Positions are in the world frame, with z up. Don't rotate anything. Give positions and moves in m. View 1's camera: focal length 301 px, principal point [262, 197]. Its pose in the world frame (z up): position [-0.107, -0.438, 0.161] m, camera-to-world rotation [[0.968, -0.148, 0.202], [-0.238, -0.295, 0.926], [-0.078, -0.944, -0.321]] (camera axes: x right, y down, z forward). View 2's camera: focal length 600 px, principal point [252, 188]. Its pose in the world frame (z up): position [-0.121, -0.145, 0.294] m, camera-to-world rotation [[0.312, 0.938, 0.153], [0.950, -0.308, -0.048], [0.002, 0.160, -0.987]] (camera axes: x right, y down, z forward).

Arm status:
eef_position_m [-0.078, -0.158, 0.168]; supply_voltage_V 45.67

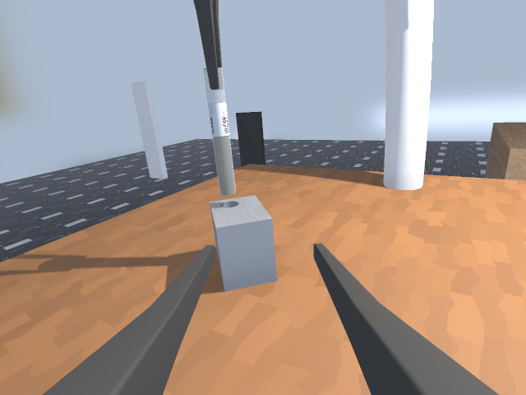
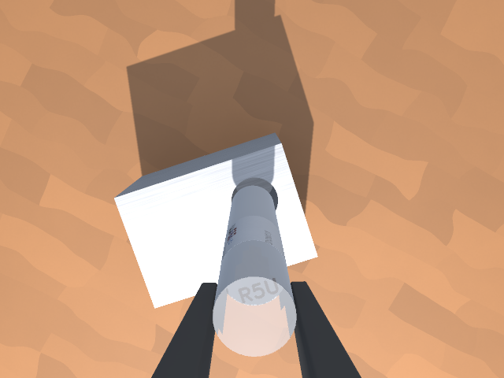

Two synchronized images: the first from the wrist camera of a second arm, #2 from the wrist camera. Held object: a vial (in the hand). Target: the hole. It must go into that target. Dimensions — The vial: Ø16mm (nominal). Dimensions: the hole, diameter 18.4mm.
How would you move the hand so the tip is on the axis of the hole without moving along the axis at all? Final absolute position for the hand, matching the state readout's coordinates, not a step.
[-0.078, -0.157, 0.168]

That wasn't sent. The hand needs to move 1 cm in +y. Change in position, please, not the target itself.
[0.000, 0.010, 0.000]

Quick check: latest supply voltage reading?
45.67 V
